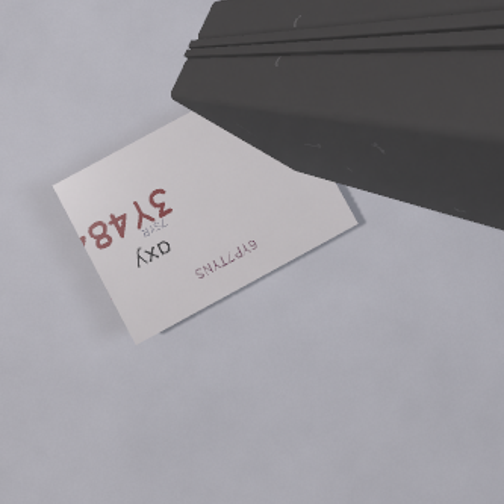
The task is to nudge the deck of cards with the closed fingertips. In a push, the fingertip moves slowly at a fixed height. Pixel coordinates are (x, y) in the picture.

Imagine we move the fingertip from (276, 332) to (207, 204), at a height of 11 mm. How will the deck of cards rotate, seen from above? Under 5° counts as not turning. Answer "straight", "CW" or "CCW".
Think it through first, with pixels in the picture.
In the picture, it goes mostly up.
The center of mass is at (204, 204).
The push's line passes through the center of mass.
Pushing up, through the center of mass, slides it with almost no turn.
Answer: straight
